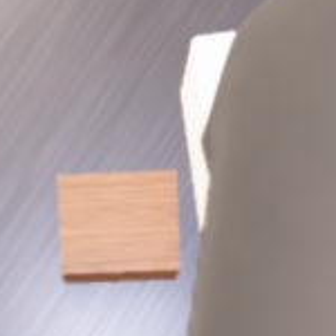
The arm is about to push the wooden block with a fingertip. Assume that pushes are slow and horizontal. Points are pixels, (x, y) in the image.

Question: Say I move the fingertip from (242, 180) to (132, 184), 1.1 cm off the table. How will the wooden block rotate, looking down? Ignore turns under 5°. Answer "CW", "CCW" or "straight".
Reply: CCW
